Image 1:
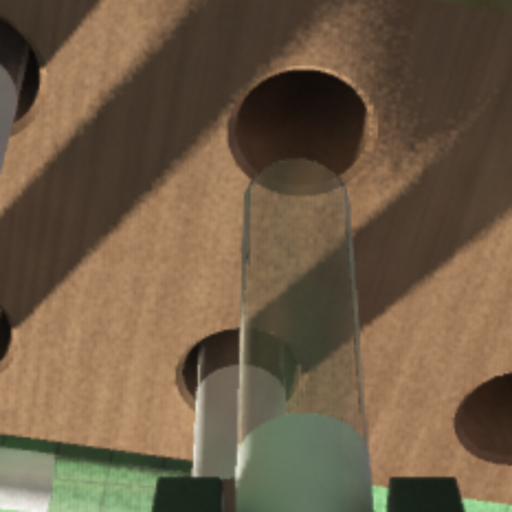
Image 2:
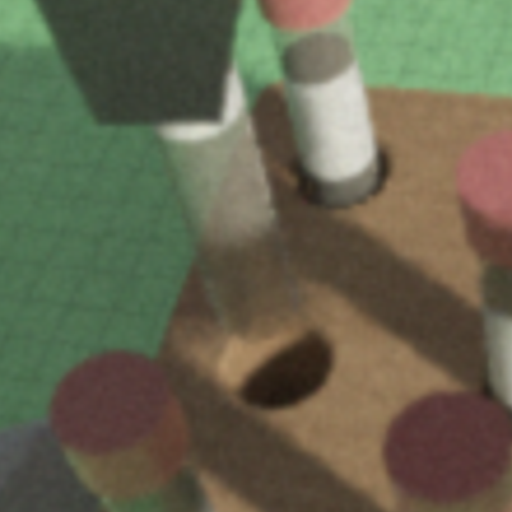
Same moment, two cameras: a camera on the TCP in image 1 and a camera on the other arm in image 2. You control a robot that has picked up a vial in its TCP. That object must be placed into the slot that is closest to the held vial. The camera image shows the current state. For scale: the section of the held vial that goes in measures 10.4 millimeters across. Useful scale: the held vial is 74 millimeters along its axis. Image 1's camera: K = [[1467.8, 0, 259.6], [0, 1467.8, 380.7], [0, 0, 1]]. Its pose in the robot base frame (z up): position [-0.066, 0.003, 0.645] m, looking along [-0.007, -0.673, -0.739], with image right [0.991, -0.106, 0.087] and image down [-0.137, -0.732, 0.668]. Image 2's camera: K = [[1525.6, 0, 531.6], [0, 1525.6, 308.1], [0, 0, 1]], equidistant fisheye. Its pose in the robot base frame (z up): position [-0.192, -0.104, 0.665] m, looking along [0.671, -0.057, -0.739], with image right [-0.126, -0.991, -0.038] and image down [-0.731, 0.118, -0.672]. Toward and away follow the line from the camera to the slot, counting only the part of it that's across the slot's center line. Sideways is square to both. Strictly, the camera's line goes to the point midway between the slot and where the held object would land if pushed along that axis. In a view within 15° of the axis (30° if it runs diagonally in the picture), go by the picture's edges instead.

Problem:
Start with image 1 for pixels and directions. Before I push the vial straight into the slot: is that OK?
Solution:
Yes. It's lined up and straight, so guide it straight in.
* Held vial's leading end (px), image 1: (296, 199)
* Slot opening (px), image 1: (302, 133)
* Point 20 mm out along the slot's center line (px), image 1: (307, 246)
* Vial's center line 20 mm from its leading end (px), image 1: (299, 328)
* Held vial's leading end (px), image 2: (259, 311)
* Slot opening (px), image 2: (277, 361)
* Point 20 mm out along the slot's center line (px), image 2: (247, 266)
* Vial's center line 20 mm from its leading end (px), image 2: (226, 206)
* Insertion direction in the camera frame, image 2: [0.05, 0.60, 0.79]
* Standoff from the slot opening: 12.2 mm
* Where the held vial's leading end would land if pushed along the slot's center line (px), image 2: (277, 367)
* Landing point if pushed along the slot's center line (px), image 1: (293, 133)
